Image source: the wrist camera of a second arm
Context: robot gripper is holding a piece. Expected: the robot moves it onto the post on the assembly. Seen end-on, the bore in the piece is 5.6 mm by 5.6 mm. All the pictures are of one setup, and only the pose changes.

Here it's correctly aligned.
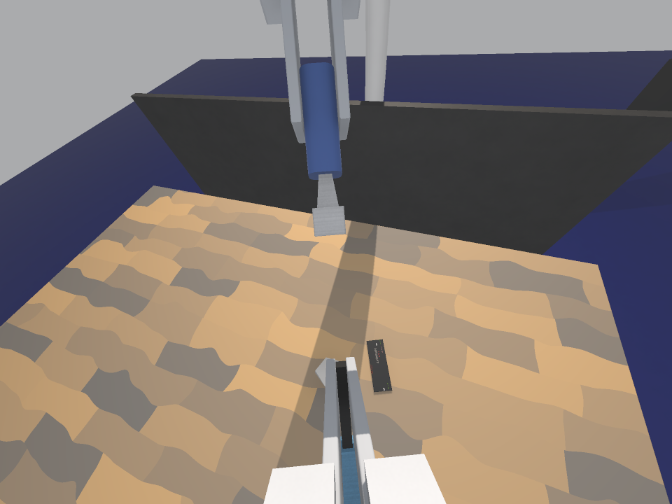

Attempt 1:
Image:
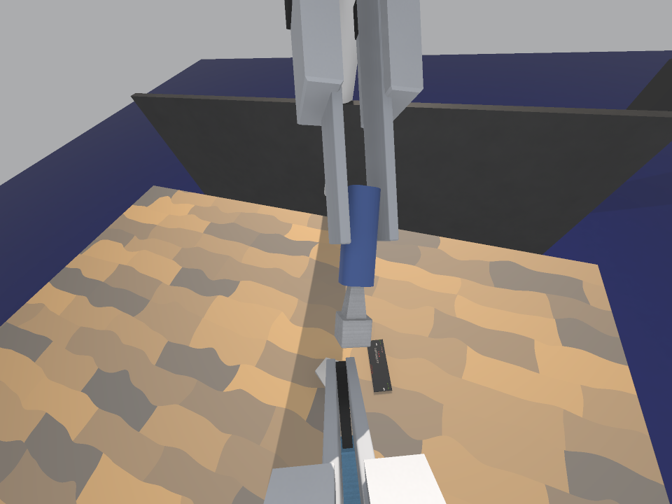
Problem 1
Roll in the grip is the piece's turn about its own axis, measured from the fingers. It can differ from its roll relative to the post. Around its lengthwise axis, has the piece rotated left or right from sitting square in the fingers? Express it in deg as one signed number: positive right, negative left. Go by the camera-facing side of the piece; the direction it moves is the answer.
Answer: 0
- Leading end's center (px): [351, 341]

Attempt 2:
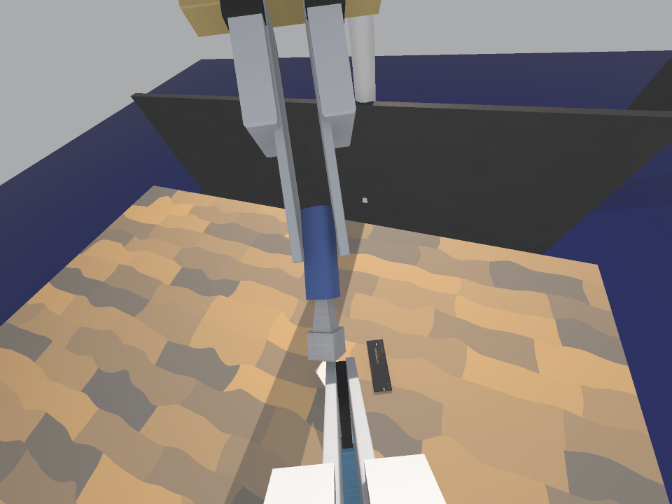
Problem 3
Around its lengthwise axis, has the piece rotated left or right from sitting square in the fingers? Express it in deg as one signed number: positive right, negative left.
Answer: -24
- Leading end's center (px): [327, 356]

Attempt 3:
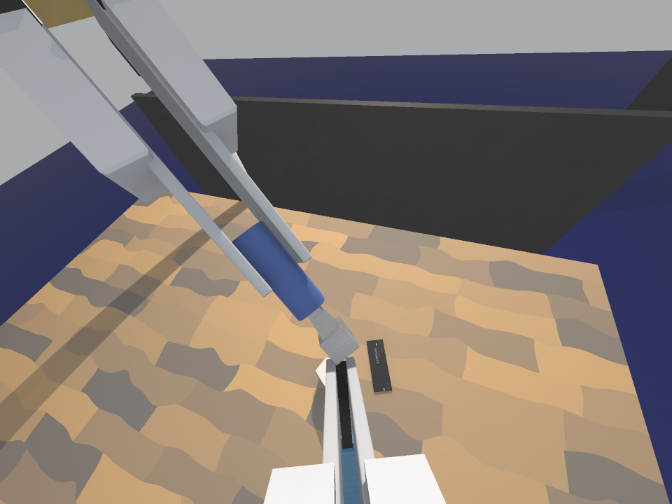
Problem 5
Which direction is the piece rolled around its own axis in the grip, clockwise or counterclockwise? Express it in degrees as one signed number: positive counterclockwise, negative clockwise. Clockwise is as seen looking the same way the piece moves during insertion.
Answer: -16
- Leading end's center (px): [345, 348]

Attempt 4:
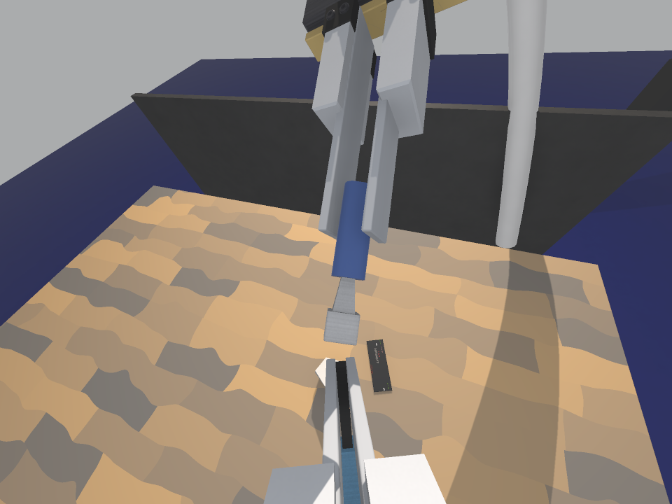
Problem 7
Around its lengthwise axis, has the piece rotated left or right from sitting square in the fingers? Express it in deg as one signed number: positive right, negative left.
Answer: 30
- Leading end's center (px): [339, 339]

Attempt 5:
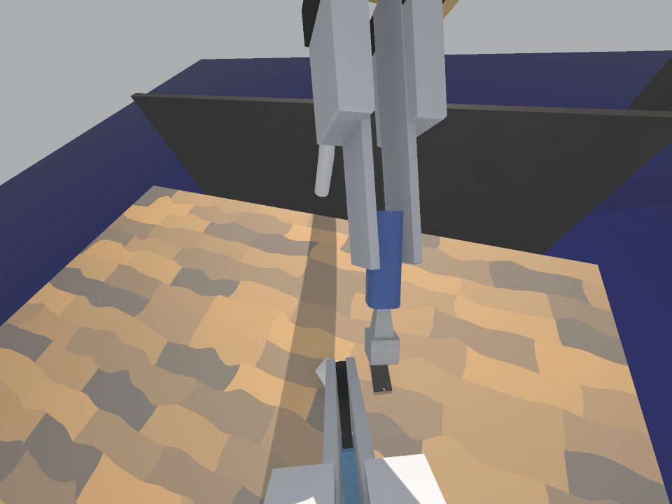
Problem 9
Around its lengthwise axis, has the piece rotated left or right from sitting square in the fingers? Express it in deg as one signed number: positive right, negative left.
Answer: -13
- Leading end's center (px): [380, 356]

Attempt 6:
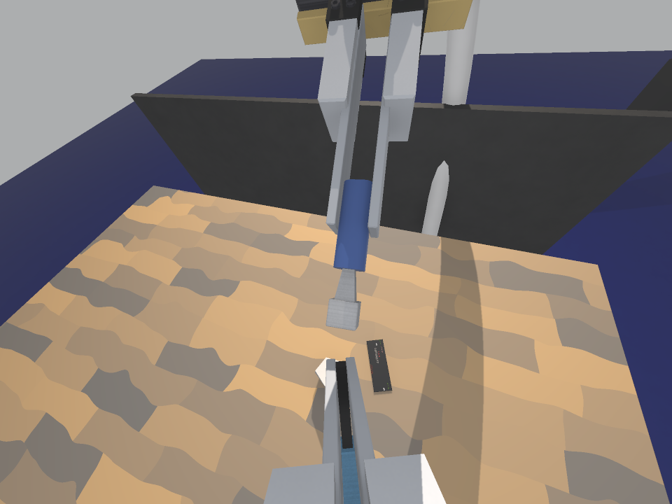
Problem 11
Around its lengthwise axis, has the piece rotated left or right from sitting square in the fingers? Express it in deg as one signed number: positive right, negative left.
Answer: 0
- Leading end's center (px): [342, 326]
